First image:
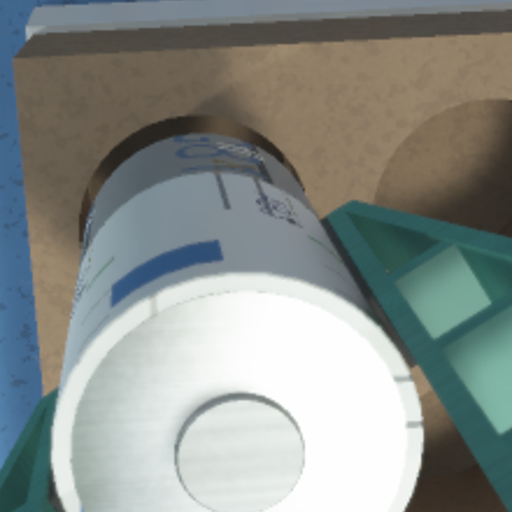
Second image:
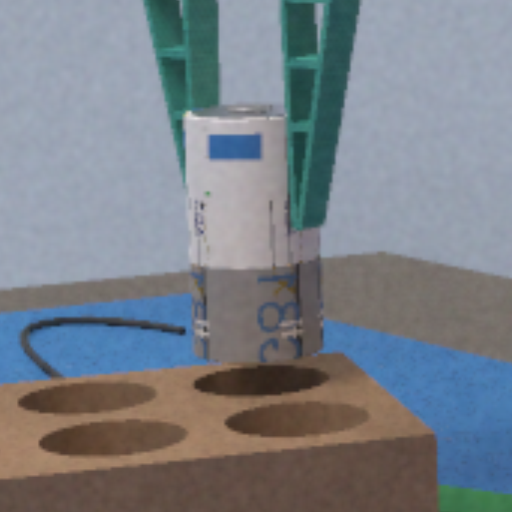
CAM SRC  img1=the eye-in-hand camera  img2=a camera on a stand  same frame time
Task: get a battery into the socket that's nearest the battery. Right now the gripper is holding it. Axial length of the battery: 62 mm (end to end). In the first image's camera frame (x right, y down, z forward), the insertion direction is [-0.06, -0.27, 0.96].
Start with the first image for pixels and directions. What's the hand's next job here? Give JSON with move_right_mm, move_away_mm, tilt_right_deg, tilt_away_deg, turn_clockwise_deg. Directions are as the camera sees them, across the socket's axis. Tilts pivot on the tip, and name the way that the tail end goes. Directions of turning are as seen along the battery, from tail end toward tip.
{"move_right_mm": -0.4, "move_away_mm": -0.3, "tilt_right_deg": 0, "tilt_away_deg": 0, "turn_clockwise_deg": 0}
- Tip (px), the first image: [201, 247]
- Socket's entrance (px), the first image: [195, 229]
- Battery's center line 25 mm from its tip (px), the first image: [212, 308]
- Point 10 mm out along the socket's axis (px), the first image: [198, 249]
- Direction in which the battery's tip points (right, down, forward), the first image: [-0.06, -0.26, 0.96]
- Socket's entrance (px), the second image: [261, 380]
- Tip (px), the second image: [259, 349]
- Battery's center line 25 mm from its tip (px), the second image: [255, 252]
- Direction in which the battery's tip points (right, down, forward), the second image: [0.03, 1.00, 0.09]
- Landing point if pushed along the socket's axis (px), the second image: [260, 381]
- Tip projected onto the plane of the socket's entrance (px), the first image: [198, 231]
